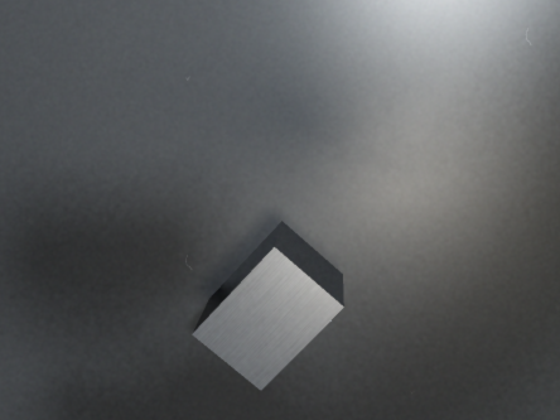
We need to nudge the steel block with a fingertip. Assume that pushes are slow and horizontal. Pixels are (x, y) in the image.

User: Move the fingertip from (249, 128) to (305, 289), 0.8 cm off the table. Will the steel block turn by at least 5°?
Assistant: Yes
